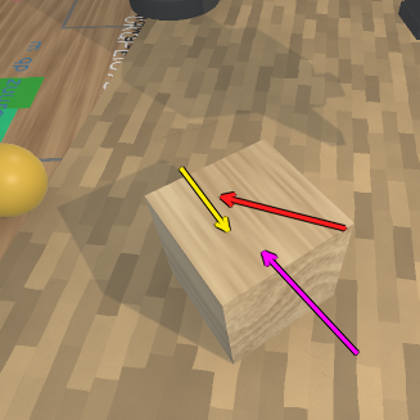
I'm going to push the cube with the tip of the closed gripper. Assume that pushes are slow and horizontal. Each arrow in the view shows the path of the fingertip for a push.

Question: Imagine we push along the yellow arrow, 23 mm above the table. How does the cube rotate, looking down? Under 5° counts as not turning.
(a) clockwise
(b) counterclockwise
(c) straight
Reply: c
